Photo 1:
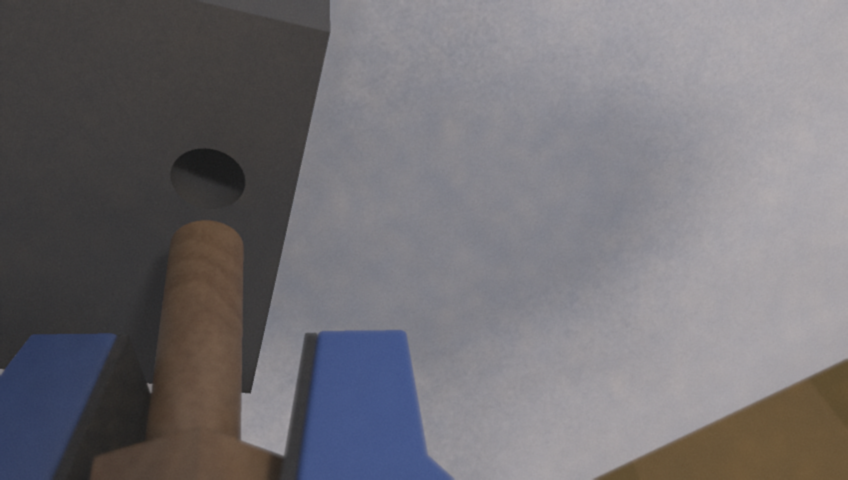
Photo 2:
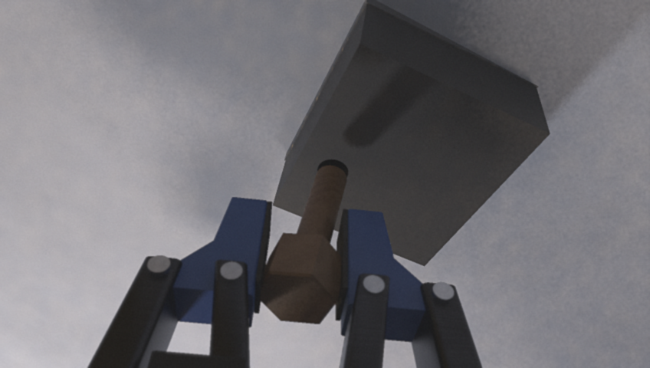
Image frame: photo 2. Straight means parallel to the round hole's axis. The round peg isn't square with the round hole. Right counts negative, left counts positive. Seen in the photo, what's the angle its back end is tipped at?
3.9°
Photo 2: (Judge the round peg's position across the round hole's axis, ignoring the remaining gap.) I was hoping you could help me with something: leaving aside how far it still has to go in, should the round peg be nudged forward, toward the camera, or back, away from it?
back
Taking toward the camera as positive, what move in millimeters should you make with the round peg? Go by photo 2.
-4.7 mm
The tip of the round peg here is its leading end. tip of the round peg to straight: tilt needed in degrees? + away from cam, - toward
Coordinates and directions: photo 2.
-4.0°
